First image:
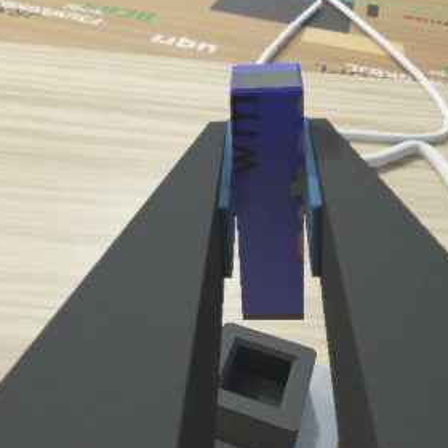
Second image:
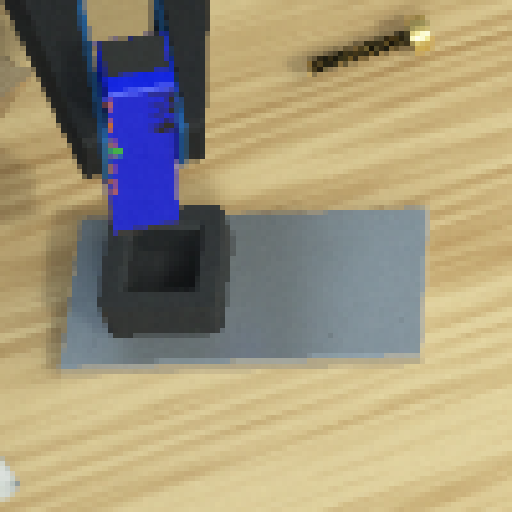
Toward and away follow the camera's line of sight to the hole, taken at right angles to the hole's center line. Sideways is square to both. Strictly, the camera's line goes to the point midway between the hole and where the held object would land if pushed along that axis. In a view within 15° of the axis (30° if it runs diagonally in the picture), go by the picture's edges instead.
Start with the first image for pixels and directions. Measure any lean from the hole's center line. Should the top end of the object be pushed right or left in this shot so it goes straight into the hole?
Right.
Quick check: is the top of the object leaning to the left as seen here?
Yes.
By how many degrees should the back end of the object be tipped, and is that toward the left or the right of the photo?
9°, toward the right.
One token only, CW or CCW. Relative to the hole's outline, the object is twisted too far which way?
CCW
